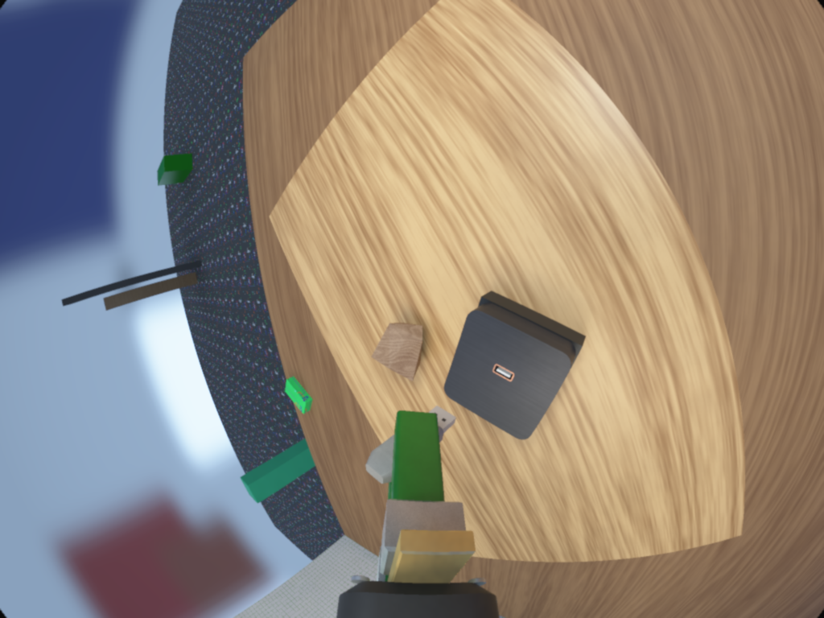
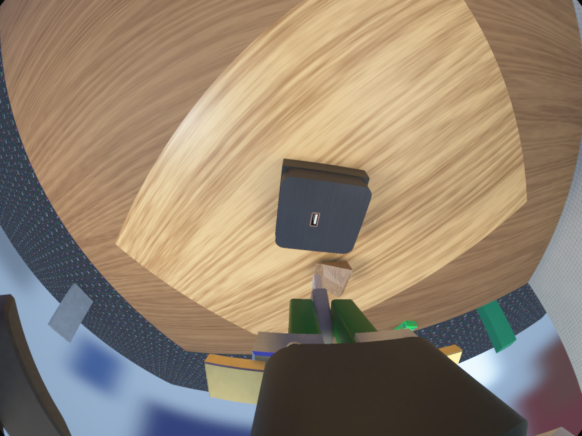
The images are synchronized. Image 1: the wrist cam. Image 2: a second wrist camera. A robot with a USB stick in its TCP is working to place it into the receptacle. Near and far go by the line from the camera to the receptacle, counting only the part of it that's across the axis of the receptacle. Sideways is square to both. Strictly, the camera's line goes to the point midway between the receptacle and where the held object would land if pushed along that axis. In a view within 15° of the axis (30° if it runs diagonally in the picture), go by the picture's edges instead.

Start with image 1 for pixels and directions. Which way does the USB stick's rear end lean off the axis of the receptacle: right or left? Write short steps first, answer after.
Tip at x=445, y=414
30 mm back along its center line: x=405, y=449
If it were straight, that would be at x=409, y=448
The difference has a component of 2.6 px left
At about 2.28 px/mm, that's 2.6 / 2.28 = 1.1 mm
Its rear end leans asin(1.1 / 30) = 2° that way, so its tip points right
=> Left
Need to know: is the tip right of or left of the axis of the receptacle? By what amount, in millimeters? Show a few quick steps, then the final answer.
Tip at x=445, y=414, receptacle at x=503, y=372
Gap along the axis ≈ 58.2 mm
Pushed straight in, it lands at x=493, y=366
Its miss has a component of 12.1 px left
Scale that way ≈ 1.56 px/mm
Offset = 12.1 / 1.56 = 7.8 mm
=> Left, 7.8 mm
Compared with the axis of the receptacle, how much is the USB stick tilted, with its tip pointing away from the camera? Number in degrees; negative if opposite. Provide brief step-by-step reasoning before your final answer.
Tip at x=445, y=414
30 mm back along its center line: x=405, y=449
If it were straight, that would be at x=409, y=448
The difference has a component of 3.7 px away from the camera
At about 1.28 px/mm, that's 3.7 / 1.28 = 2.9 mm
Its rear end leans asin(2.9 / 30) = 6° that way, so its tip points towards the camera
=> -6
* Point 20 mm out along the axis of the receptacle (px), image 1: x=490, y=387
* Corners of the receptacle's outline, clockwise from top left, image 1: x=496, y=364, x=513, y=374, x=510, y=380, x=493, y=371
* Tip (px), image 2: x=315, y=279
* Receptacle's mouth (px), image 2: x=314, y=219
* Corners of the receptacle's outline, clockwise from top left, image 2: x=312, y=213, x=319, y=213, x=316, y=226, x=310, y=225
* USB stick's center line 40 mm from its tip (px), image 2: x=323, y=335
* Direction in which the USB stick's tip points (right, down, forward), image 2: [-0.04, -0.62, 0.78]
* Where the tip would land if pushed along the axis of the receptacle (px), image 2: x=312, y=227
